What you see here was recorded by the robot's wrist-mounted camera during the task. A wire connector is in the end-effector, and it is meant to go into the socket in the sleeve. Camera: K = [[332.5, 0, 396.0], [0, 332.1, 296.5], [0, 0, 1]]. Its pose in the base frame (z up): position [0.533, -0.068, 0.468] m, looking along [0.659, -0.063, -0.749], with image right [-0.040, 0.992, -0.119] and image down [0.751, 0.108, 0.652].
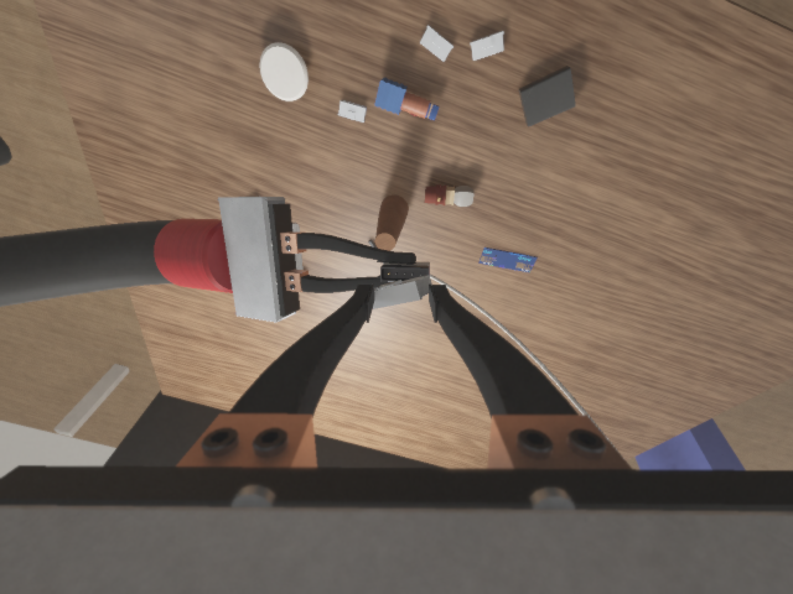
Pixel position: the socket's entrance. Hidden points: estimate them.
(404, 274)
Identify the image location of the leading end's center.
(404, 288)
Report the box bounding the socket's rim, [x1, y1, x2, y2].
[381, 268, 426, 281]
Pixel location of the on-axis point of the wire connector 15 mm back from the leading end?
(389, 296)
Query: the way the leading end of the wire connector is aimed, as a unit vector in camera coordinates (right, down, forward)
[0.51, -0.26, 0.82]
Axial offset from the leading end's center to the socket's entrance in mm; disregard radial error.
Can't tell exactly from nearly end-on: about 58 to 83 mm. A side view would help.
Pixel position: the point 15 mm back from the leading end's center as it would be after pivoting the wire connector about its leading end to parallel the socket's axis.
(400, 297)
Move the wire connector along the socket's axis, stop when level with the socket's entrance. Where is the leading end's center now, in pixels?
(416, 262)
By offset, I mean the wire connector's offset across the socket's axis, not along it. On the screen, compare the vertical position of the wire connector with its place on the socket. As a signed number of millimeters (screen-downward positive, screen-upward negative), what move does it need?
+9.3 mm
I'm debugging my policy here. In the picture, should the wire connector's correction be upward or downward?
Downward
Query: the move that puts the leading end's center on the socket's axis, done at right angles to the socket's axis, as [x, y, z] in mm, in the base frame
[9.4, -8.4, 3.6]
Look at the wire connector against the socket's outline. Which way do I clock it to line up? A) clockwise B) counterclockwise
A
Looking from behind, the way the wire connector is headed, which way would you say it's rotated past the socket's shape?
Counterclockwise.
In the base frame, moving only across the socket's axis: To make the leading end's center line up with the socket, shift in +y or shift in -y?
-y
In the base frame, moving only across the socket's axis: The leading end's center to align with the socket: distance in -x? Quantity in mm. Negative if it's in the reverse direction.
-9.4
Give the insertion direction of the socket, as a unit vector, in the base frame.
[0.40, 0.06, -0.91]
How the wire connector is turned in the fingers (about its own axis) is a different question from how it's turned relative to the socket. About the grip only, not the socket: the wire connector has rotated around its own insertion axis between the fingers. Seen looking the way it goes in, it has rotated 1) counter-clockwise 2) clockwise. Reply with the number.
1
